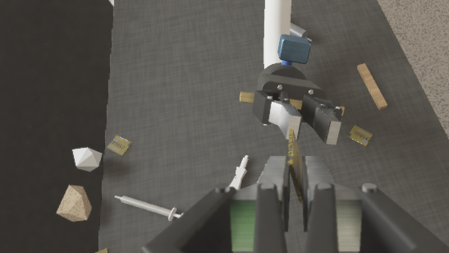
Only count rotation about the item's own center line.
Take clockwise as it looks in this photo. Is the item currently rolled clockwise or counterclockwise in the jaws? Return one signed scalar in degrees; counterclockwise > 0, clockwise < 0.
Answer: 13
